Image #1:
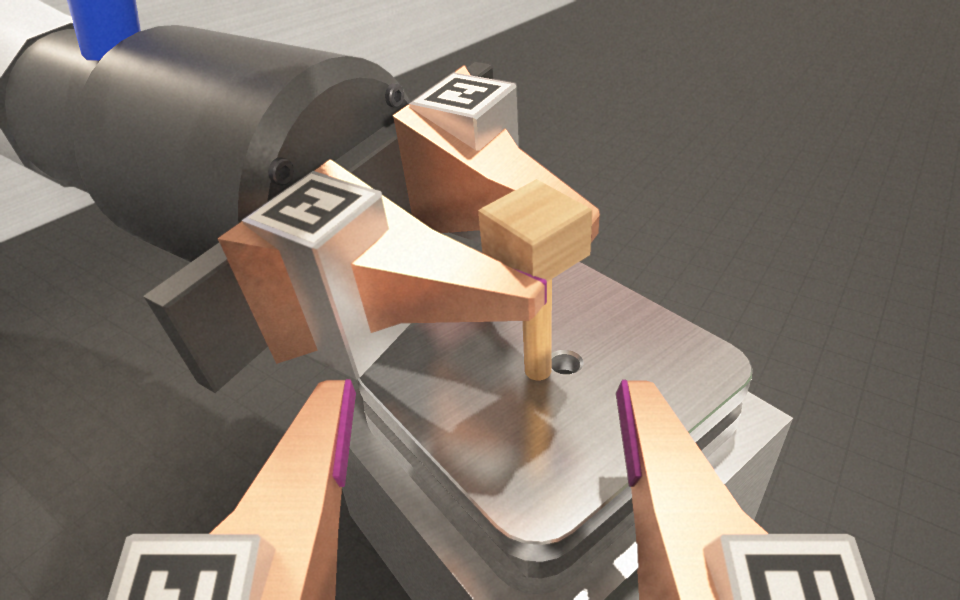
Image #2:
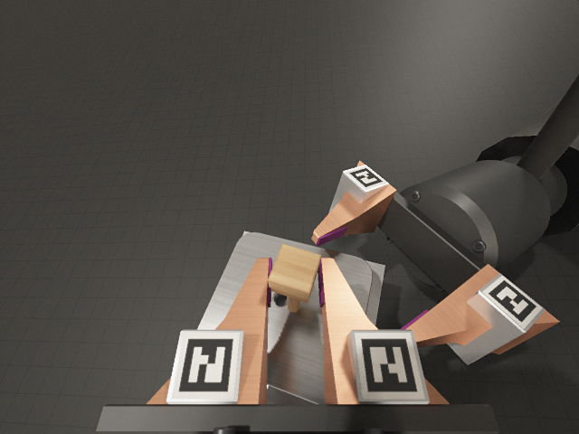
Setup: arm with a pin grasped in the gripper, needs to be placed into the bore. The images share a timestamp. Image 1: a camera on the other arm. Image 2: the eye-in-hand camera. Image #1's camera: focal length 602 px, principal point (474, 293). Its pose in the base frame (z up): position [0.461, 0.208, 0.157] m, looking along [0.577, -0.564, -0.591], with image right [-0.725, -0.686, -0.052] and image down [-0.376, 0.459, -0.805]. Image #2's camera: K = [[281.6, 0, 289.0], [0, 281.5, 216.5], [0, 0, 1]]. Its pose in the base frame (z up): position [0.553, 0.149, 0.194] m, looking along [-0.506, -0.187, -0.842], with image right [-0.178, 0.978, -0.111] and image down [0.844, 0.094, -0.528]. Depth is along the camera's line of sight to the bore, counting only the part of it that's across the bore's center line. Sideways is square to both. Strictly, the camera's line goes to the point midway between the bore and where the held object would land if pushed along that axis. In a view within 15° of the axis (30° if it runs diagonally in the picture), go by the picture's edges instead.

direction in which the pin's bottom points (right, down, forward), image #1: [0.09, 0.73, 0.68]
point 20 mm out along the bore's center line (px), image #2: (274, 284)
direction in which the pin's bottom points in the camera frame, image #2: [0.00, 0.56, 0.83]
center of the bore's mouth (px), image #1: (565, 361)
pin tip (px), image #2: (293, 306)

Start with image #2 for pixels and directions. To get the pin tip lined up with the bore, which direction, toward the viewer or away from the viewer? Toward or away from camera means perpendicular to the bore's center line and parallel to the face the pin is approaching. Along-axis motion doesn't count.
away
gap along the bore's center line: 0.5 mm

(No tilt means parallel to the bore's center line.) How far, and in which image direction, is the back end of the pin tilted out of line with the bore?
7° to the right

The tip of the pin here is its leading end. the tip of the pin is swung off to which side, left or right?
left
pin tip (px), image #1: (538, 370)
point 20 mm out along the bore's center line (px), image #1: (568, 291)
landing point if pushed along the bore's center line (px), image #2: (293, 306)
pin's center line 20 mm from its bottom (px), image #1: (536, 306)
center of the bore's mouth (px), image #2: (280, 298)
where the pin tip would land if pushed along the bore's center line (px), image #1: (538, 372)

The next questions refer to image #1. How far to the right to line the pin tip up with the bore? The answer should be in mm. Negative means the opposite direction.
6.1

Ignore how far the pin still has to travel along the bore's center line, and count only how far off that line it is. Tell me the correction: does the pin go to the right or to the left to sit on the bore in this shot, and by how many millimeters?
To the right, 6.1 millimeters
